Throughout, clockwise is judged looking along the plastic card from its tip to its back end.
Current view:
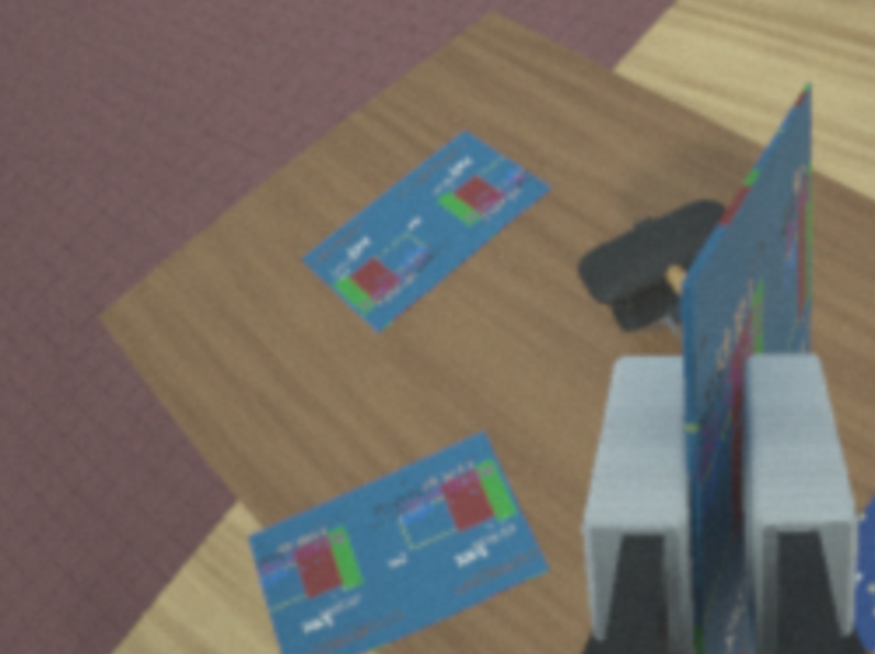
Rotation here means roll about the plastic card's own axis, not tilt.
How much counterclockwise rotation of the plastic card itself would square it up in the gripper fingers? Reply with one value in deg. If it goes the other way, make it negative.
0

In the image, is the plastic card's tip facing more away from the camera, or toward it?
Away
